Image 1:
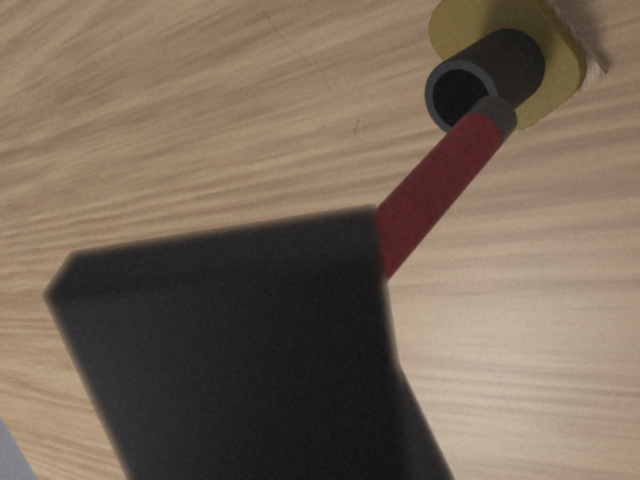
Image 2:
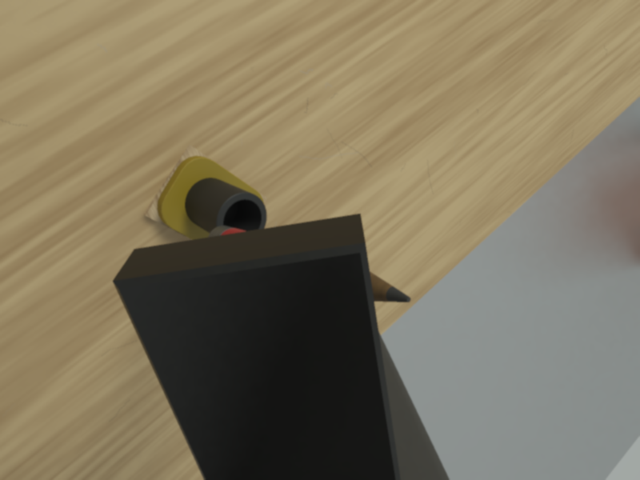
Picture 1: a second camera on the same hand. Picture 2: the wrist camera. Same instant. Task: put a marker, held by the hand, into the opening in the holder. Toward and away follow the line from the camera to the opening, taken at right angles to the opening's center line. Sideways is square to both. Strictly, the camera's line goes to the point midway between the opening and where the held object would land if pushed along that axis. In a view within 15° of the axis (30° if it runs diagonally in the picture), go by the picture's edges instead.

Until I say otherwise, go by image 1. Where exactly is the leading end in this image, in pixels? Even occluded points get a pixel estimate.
(496,115)
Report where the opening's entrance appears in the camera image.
(460,100)
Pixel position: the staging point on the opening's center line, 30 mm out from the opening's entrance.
(413,134)
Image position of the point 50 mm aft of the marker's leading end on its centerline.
(410,212)
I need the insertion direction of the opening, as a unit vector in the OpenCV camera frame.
[0.61, -0.47, 0.64]
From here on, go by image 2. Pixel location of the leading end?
(221,241)
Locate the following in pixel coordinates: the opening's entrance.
(242,220)
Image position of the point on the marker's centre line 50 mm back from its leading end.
(280,259)
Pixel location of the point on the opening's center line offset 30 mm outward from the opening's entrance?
(277,238)
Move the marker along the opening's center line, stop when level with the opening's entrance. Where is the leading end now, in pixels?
(211,234)
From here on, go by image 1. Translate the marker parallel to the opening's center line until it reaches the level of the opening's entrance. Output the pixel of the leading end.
(510,103)
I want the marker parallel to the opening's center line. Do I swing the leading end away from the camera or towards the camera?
Away
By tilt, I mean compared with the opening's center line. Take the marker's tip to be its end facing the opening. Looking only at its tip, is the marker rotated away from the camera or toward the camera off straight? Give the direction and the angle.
Toward the camera, 7°
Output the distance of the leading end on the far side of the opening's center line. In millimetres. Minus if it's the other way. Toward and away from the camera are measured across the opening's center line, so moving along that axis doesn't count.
-13.5
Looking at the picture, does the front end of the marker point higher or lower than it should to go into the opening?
higher
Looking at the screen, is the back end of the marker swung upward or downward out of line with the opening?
downward
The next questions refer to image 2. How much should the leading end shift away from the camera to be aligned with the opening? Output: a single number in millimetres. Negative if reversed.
10.9
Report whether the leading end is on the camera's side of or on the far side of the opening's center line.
Camera's side
